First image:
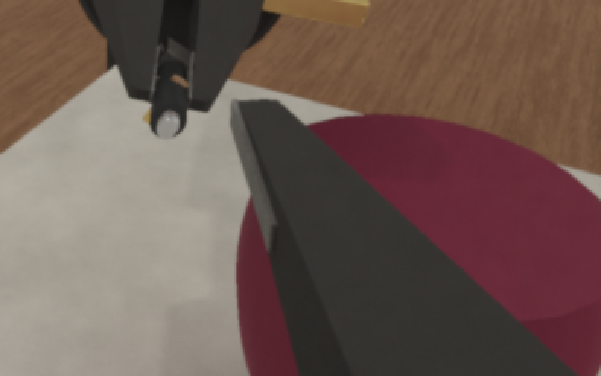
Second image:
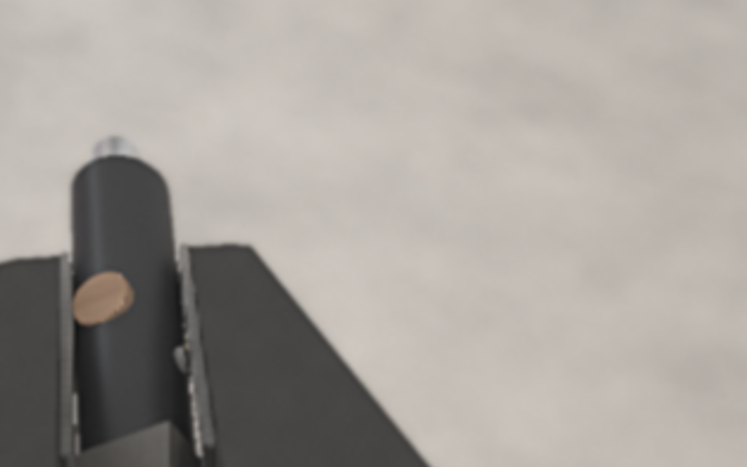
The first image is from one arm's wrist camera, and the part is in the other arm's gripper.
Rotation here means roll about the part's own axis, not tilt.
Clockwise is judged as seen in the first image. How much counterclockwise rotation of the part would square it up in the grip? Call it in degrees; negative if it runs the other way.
25
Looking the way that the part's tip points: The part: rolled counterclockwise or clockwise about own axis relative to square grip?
Counterclockwise
